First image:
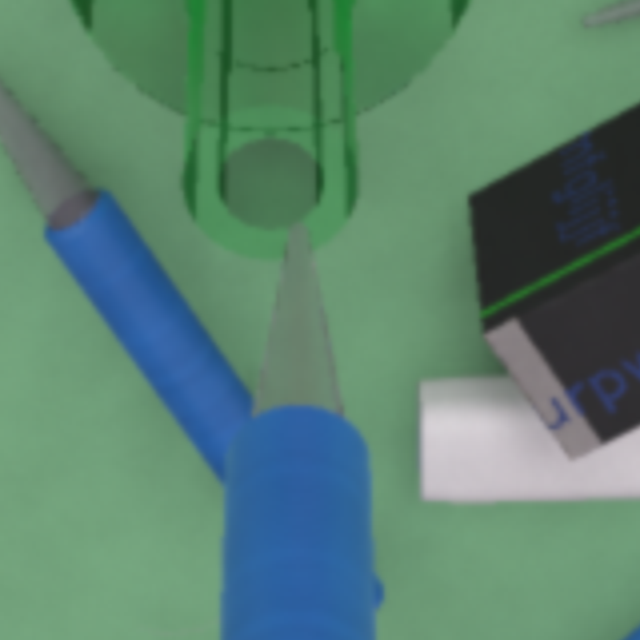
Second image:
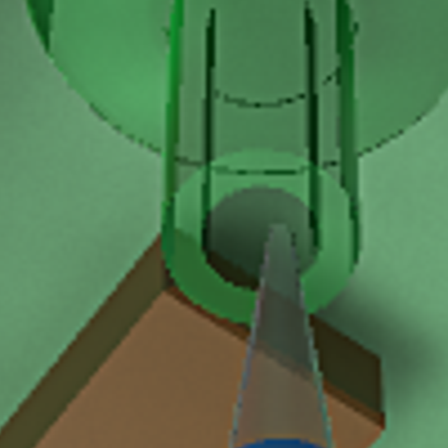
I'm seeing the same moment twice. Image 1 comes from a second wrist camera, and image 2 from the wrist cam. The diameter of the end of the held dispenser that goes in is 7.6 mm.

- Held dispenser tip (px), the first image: (299, 230)
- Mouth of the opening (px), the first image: (270, 184)
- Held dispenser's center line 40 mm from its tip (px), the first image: (298, 524)
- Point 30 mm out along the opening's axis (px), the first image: (271, 392)
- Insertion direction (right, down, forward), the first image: [-0.01, -0.63, 0.78]
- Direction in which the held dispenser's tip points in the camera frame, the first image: [0.00, -0.62, 0.78]
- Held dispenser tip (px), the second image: (280, 232)
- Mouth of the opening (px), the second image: (261, 239)
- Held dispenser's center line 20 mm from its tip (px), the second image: (281, 393)
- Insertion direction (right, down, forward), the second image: [-0.01, -0.63, 0.78]
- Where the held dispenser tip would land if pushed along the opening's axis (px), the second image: (280, 205)
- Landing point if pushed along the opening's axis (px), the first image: (298, 206)
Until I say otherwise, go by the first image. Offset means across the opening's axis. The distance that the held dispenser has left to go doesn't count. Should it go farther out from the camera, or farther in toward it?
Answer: Farther in toward the camera, 2 mm.
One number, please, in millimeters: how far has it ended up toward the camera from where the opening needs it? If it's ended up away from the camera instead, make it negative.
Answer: -2 mm
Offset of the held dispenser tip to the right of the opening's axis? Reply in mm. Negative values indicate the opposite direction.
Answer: 2
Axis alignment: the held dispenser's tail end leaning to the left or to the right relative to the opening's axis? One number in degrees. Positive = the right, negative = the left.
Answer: -1
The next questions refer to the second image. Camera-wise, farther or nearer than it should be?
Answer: Nearer
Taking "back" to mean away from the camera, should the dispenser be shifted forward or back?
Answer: back
